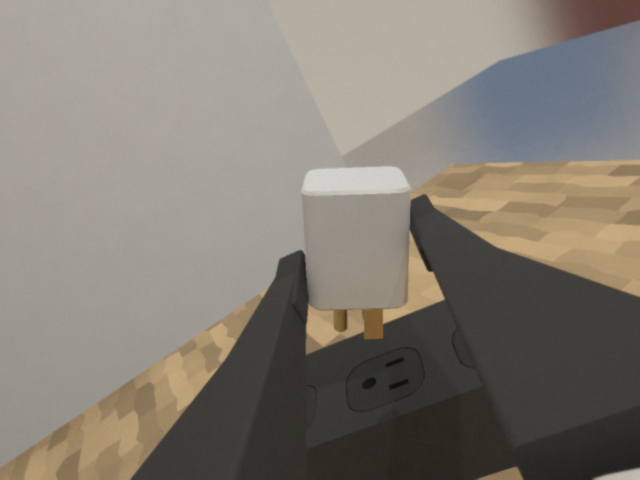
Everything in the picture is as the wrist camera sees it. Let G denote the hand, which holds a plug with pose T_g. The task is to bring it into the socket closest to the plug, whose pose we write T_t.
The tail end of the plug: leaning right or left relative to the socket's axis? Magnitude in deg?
23° right

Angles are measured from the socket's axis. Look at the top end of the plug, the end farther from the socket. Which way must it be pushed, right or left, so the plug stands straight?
Left

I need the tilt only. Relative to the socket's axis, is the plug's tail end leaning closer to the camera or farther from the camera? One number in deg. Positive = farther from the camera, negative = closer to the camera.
-5
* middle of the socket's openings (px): (383, 377)
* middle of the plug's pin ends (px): (357, 328)
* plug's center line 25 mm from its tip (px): (356, 263)
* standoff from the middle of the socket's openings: 23.2 mm
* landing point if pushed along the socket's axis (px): (384, 377)
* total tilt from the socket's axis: 24°
